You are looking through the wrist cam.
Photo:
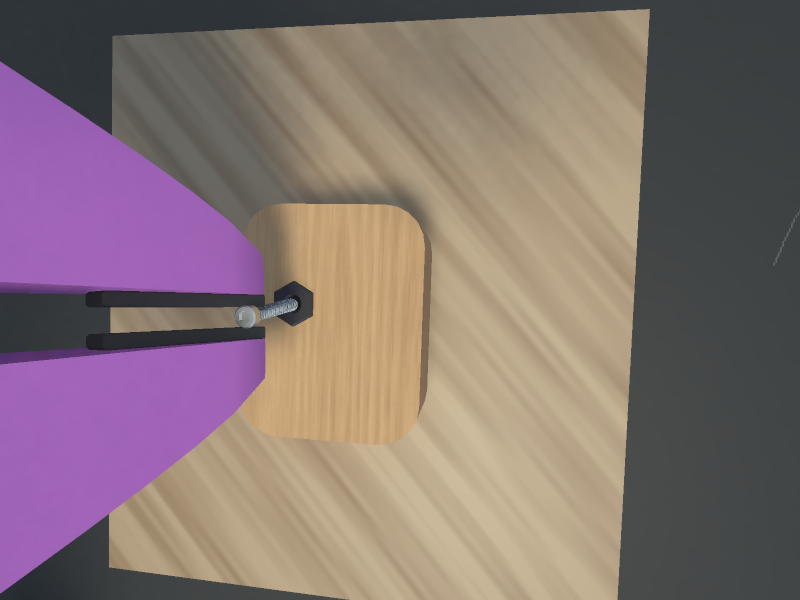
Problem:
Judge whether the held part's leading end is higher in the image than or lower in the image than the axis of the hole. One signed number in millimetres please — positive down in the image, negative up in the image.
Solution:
+0.2
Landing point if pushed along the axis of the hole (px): [294, 304]
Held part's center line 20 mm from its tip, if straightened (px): [252, 307]
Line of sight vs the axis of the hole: 23°

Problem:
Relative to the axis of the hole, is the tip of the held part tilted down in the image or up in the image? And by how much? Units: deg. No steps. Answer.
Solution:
Up, 5°
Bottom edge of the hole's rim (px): [292, 311]

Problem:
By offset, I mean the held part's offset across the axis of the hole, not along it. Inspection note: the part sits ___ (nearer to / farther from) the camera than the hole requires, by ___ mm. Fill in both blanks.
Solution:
Nearer to, 0.7 mm
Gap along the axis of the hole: 1.4 mm
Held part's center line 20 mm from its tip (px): [246, 316]
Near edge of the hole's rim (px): [299, 303]
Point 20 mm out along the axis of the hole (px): [252, 306]

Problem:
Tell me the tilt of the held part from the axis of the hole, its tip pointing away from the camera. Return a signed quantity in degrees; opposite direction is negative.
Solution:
-5

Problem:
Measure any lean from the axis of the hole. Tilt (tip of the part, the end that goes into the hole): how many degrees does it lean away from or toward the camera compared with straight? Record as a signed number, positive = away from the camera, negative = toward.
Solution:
-5°
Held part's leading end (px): [292, 304]
